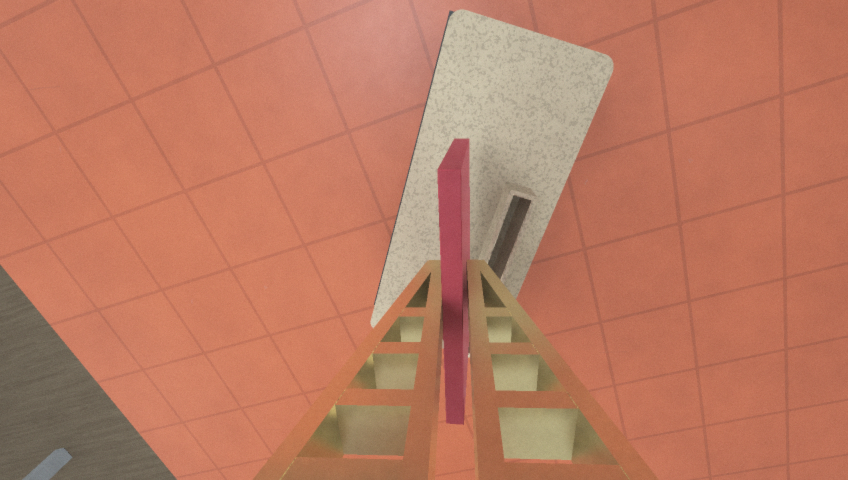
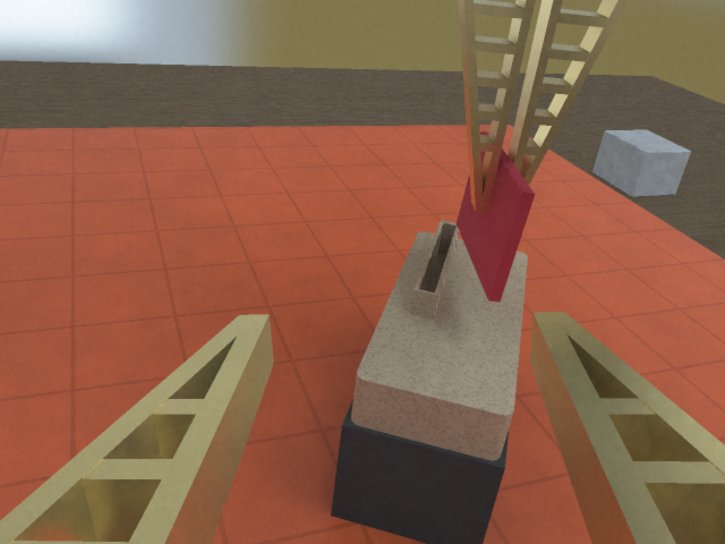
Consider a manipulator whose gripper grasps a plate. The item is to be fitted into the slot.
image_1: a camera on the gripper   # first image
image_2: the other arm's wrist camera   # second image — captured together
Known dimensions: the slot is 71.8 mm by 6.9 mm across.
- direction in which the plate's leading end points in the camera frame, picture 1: [0.12, -0.38, 0.92]
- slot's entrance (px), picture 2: (439, 253)

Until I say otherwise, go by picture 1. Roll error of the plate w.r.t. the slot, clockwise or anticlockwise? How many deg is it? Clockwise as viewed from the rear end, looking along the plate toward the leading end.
anticlockwise, 18°

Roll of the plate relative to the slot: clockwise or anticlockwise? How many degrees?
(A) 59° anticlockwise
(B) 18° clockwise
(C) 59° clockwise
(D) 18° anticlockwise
D

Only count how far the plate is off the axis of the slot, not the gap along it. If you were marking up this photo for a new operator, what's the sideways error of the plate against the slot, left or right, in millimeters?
Left, 8.3 mm

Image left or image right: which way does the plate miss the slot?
Image left

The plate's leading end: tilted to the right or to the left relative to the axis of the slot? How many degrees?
right, 4°

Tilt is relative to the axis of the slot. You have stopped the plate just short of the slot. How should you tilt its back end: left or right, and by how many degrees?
Right, 4°
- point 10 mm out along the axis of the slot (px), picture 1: (492, 295)
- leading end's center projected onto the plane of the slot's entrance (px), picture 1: (462, 229)
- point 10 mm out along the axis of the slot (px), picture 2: (443, 234)
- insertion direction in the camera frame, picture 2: [-0.11, 0.86, 0.49]
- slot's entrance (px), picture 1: (490, 282)

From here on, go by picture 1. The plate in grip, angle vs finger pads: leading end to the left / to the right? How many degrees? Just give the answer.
right, 4°
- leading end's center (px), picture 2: (475, 259)
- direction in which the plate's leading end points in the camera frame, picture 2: [-0.17, 0.86, 0.48]
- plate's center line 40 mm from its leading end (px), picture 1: (454, 301)

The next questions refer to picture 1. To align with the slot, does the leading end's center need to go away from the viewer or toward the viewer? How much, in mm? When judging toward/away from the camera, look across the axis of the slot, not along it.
away, 23.3 mm

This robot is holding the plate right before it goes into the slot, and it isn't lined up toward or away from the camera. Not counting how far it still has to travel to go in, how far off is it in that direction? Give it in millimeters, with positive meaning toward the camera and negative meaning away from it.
+23.3 mm
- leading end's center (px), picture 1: (462, 240)
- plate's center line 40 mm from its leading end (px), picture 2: (500, 174)
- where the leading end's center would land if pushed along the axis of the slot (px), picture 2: (471, 279)
